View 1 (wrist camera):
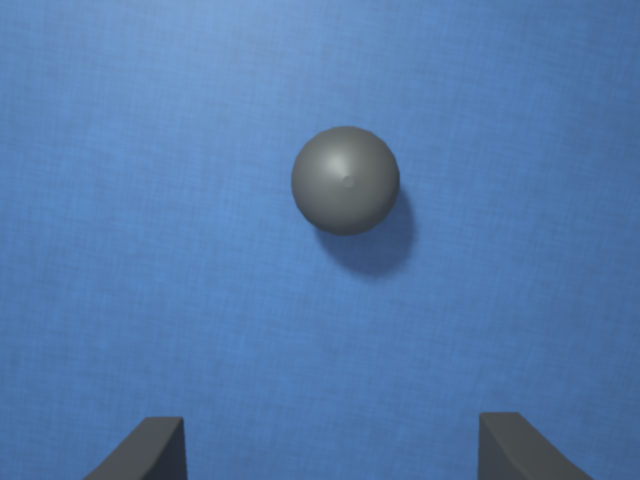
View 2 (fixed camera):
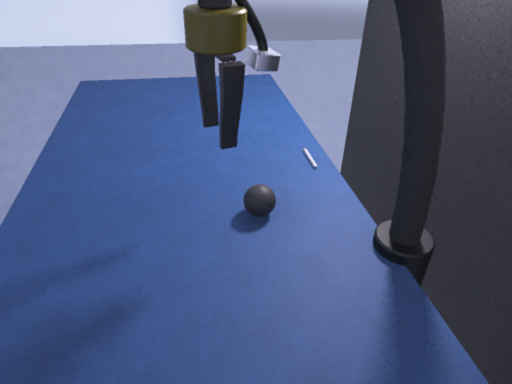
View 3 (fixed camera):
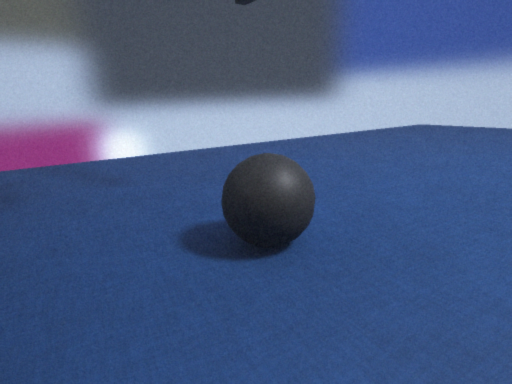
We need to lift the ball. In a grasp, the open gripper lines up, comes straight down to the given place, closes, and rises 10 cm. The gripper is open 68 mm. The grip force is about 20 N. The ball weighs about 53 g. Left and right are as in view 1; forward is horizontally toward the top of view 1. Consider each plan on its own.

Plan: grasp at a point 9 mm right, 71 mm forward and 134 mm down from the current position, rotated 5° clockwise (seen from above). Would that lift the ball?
Yes.

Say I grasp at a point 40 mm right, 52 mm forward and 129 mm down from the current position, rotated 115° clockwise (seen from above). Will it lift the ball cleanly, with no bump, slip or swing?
No

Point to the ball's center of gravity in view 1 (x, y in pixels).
(345, 181)
